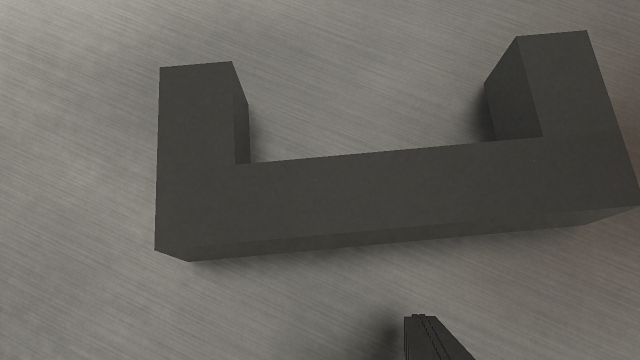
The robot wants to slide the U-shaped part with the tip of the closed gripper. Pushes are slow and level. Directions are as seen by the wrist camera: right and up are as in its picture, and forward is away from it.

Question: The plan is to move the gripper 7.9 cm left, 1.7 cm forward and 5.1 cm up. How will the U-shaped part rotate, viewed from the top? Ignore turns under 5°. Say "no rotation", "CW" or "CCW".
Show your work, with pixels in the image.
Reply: The push goes from [417, 330] to [153, 149].
In the image, it goes mostly left.
The center of mass is at [384, 171]. Projected to the push's height, it's at [386, 166].
The push's line passes below the center of mass.
Pushing left, below the center of mass, turns it clockwise.
Answer: CW
